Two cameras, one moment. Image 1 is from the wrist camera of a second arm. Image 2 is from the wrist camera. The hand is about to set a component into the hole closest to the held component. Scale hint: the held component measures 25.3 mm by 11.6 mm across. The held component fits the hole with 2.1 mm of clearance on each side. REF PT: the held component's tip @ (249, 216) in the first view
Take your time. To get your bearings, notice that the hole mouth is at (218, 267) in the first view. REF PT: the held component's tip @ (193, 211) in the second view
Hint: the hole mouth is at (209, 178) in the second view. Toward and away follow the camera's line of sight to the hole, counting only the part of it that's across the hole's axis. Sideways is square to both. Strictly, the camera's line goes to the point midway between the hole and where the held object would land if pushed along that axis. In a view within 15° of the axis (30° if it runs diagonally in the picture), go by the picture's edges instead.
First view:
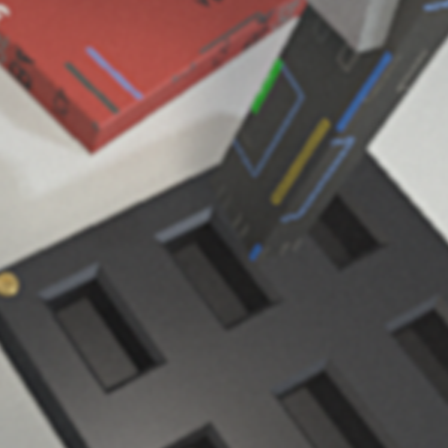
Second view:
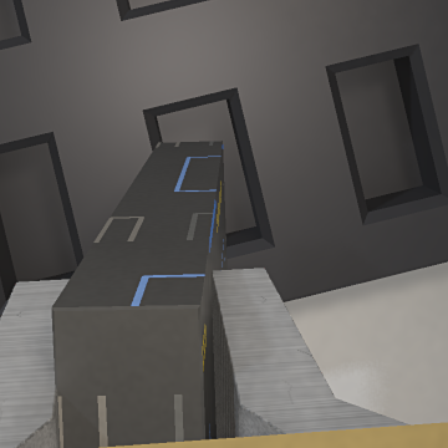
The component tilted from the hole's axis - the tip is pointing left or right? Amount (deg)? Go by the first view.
Left, 0.3°
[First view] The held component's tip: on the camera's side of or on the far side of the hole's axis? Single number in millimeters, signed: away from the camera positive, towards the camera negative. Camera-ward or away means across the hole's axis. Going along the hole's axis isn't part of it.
4.9
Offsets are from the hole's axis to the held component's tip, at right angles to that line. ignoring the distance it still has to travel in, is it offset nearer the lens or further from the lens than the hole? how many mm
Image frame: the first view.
further from the lens, 4.9 mm
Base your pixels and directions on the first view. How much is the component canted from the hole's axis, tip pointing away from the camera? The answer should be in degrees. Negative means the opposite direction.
-5.4
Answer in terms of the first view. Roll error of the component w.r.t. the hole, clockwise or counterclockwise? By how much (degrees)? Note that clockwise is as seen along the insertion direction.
Clockwise, 11.5°
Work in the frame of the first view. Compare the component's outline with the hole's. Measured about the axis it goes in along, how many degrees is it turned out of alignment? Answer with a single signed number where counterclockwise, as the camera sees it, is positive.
-11.5 degrees
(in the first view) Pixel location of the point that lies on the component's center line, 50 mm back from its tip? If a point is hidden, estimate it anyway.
(338, 75)
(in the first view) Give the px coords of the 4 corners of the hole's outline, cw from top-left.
(164, 238), (210, 215), (274, 297), (227, 322)
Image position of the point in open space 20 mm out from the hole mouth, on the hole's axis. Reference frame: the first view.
(242, 229)
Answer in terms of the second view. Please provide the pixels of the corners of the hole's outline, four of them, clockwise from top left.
(154, 117), (229, 99), (263, 240), (188, 258)
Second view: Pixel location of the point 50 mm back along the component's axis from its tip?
(171, 302)
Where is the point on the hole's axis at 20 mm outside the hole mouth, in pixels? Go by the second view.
(213, 193)
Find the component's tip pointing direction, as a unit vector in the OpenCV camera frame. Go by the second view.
[0.05, -0.07, 1.00]
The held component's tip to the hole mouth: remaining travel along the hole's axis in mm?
19.2 mm
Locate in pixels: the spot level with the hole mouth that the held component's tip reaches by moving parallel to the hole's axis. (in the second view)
(191, 195)
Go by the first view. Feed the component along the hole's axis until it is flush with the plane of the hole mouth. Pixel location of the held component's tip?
(226, 254)
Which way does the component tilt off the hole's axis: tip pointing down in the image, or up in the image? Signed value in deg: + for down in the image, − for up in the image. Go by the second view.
-3.3
